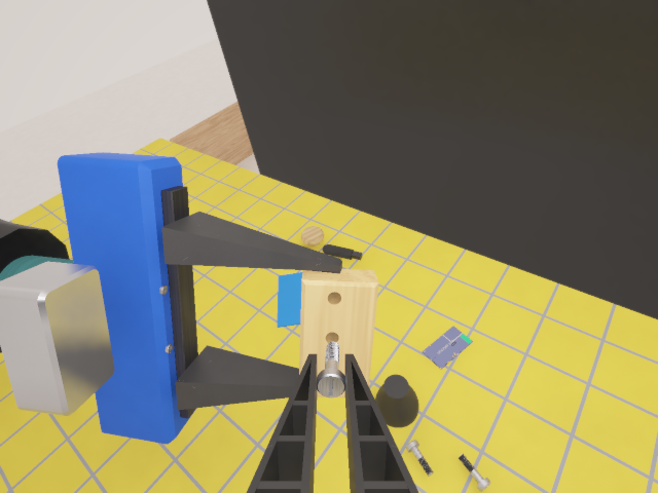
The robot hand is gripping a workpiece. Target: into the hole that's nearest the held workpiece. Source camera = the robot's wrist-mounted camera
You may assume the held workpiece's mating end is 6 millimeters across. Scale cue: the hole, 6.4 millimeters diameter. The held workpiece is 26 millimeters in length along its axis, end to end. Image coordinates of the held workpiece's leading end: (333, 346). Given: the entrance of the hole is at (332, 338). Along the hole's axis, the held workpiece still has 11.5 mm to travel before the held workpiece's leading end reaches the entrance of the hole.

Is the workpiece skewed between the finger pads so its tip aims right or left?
right
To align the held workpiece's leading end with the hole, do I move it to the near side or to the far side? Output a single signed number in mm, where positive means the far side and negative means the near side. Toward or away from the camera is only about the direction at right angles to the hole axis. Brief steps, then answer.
Tip at (333, 346), hole at (332, 338)
Gap along the axis ≈ 11.5 mm
Pushed straight in, it lands at (332, 333)
Its miss has a component of 4.6 px to the near side
Scale that way ≈ 1.84 px/mm
Offset = 4.6 / 1.84 = 2.5 mm
Answer: 2.5
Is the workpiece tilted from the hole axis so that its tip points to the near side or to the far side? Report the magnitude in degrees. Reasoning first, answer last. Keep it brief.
If it were straight, the workpiece would be seen about 33° from end-on
It's seen about 35° from end-on
Its tail end leans 35 - 33 = 2° to the far side, so its tip points to the near side
Answer: 2 deg to the near side
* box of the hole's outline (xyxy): [325, 332, 338, 343]
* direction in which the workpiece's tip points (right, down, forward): [0.04, -0.34, 0.94]
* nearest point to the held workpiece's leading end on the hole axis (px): (333, 351)
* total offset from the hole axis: 2.5 mm
